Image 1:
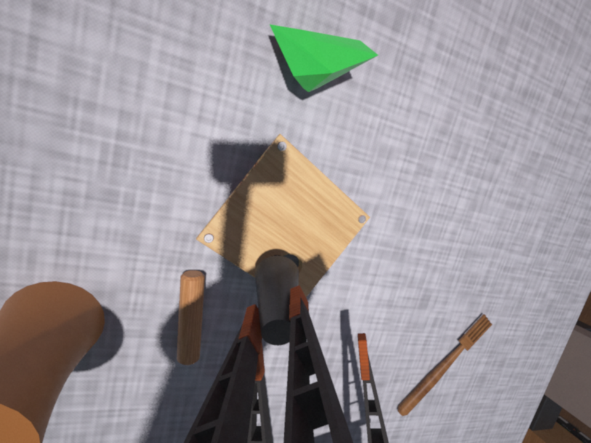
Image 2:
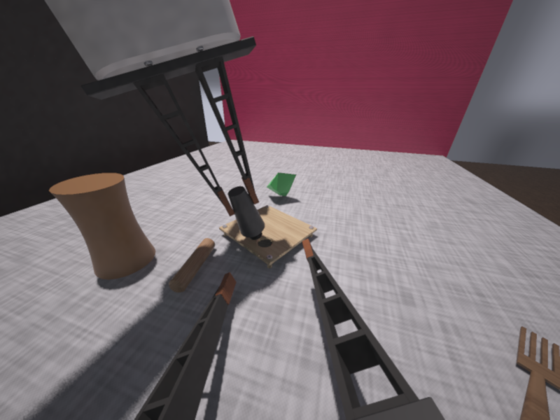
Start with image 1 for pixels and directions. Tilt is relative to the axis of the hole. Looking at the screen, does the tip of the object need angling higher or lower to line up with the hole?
Lower

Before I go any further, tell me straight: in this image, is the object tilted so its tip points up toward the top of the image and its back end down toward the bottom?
Yes

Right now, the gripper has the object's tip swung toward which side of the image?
Right

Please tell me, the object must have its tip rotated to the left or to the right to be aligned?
To the left.

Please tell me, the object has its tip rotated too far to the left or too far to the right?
Too far to the right.

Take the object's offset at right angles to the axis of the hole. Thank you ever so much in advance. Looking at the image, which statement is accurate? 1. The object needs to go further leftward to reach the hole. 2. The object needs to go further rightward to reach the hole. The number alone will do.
2

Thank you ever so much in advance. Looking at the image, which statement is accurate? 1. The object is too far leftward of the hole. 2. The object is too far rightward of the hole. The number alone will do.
1

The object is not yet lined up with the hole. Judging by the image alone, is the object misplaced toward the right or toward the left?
Toward the left

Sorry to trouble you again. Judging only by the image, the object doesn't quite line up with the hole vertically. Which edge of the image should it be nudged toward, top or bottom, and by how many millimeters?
Bottom, 4.8 mm

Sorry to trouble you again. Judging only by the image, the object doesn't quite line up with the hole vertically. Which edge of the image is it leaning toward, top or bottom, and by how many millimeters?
Top, 4.8 mm
